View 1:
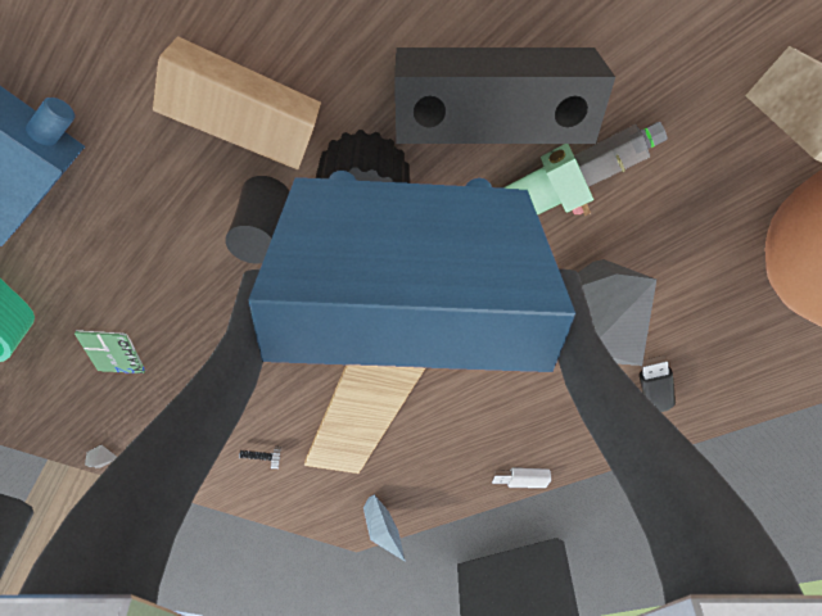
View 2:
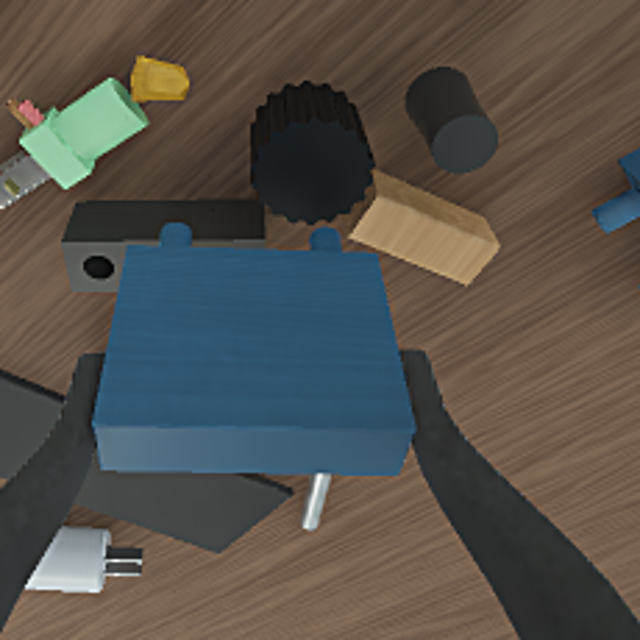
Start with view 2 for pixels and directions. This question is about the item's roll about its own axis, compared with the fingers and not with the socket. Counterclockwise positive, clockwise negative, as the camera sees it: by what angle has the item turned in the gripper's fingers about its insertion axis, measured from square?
-3°

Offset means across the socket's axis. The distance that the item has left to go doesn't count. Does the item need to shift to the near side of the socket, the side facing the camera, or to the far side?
far

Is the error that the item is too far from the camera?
No

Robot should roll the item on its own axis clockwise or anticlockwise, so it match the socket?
anticlockwise

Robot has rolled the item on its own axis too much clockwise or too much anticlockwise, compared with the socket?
clockwise

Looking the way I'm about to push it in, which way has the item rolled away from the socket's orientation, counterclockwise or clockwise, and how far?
Clockwise, 3°.

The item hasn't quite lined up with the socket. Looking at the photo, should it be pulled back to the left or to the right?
It should be pulled back to the left.

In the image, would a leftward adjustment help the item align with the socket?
Yes

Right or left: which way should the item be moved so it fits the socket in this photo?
left

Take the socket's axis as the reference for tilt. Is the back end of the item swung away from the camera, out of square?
Yes

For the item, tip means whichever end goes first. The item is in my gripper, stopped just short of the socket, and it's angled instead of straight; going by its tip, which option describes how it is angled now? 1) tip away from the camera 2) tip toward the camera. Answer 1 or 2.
2
